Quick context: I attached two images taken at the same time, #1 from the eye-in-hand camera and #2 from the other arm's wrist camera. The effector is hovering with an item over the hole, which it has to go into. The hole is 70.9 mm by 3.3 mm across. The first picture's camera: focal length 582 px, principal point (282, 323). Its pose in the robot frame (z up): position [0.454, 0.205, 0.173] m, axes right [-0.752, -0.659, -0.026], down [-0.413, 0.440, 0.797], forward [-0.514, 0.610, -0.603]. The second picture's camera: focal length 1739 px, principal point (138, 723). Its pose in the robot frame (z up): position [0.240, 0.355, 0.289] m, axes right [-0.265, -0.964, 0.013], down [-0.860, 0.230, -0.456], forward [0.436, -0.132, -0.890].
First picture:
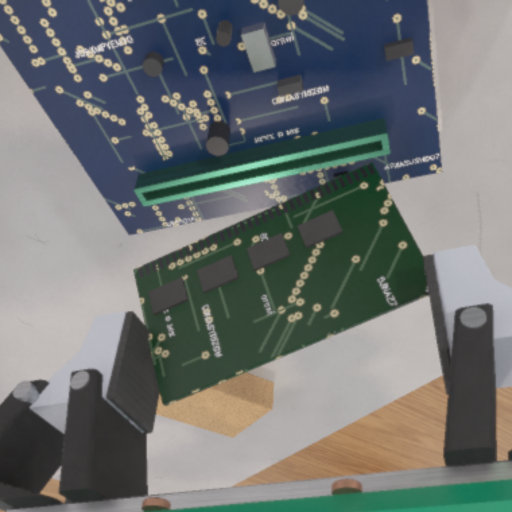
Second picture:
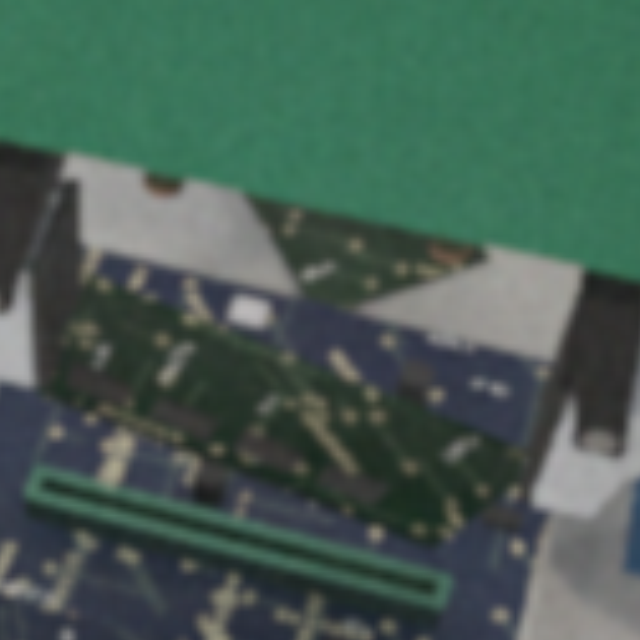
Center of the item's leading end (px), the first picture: (250, 218)
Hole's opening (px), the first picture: (257, 172)
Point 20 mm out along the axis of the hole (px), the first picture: (253, 221)
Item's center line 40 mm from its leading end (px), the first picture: (297, 344)
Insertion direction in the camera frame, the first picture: [0.03, -0.80, 0.60]
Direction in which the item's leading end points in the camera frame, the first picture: [-0.29, -0.82, 0.49]
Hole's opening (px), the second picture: (235, 535)
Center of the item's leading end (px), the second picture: (238, 470)
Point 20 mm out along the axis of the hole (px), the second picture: (243, 466)
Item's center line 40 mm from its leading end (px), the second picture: (318, 374)
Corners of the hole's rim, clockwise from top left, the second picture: (42, 475), (440, 582), (436, 597), (36, 490)
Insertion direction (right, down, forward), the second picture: [-0.01, 0.46, 0.89]
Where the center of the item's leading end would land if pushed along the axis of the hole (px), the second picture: (231, 534)
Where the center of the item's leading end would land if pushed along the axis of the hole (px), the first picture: (254, 172)
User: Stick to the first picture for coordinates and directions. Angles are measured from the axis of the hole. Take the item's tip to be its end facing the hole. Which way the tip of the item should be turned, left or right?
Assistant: It should be turned to the right.
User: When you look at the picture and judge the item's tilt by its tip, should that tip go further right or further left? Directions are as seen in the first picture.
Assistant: The tip should go further right.
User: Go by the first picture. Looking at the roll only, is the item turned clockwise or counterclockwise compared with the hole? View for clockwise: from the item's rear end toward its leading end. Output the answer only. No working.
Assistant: Counterclockwise
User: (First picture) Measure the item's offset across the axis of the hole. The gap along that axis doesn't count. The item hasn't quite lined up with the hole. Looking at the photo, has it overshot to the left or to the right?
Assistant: It has overshot to the left.
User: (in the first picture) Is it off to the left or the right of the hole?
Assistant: left
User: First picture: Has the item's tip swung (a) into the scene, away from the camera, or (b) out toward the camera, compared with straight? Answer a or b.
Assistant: b
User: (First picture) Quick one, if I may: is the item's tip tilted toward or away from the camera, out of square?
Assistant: Toward
